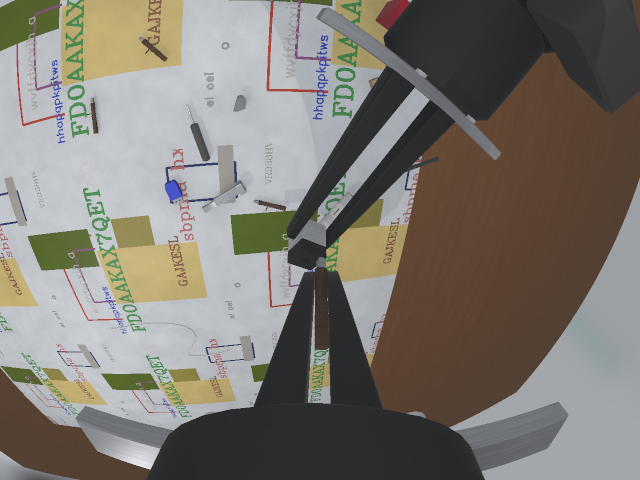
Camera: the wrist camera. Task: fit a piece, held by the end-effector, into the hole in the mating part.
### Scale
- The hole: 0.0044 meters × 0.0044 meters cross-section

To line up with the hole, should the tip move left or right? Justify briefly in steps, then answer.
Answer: Tip at (320, 258), hole at (306, 261)
Gap along the axis ≈ 4.4 mm
Pushed straight in, it lands at (320, 251)
Its miss has a component of 14.3 px right
Scale that way ≈ 1.81 px/mm
Offset = 14.3 / 1.81 = 7.9 mm
Final answer: Left
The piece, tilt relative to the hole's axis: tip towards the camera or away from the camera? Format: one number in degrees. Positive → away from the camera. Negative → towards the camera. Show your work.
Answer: If it were straight, the piece would be seen about 57° from end-on
It's seen about 57° from end-on
Its rear end leans 57 - 57 = 0°
Final answer: 0
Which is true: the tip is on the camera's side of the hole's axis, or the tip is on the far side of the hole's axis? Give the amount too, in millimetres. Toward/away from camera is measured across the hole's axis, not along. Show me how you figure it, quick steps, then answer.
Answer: Tip at (320, 258), hole at (306, 261)
Gap along the axis ≈ 4.4 mm
Pushed straight in, it lands at (320, 251)
Its miss has a component of 9.6 px towards the camera
Scale that way ≈ 0.99 px/mm
Offset = 9.6 / 0.99 = 9.7 mm
Final answer: Camera's side, 9.7 mm
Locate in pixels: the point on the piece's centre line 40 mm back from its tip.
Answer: (321, 329)
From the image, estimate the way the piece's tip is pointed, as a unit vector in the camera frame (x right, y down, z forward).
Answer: [-0.01, -0.79, 0.61]
